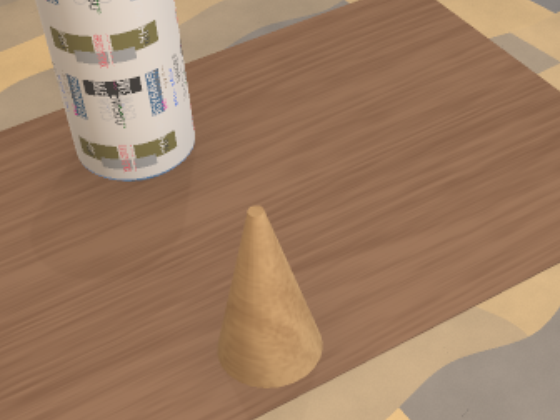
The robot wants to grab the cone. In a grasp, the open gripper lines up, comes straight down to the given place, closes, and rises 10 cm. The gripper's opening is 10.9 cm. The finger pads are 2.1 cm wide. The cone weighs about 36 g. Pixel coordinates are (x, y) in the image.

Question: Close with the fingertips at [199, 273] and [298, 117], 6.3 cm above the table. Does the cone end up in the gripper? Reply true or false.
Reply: false
